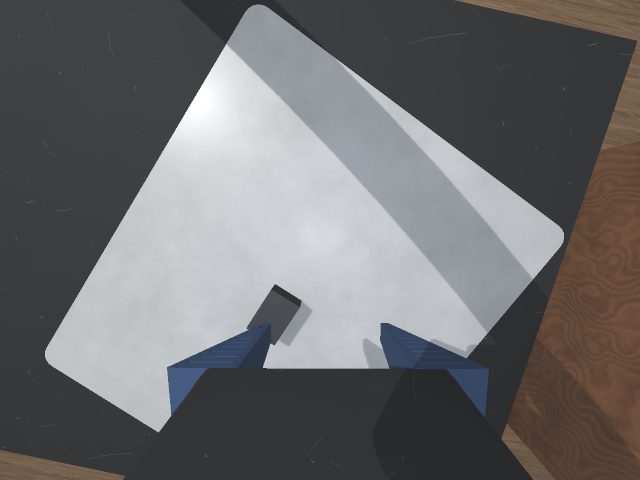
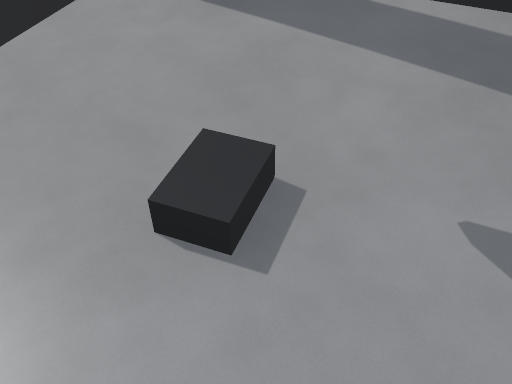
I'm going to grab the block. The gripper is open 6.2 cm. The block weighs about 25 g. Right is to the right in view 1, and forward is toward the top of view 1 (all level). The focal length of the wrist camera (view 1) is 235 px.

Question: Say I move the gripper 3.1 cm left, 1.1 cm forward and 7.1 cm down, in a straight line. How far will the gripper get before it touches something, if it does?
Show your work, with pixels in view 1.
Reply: Path of the gripper's tip: (325, 331) to (288, 277)
Height above the table: 11.1 cm to 4.0 cm
Nothing is in the way.
Answer: All the way
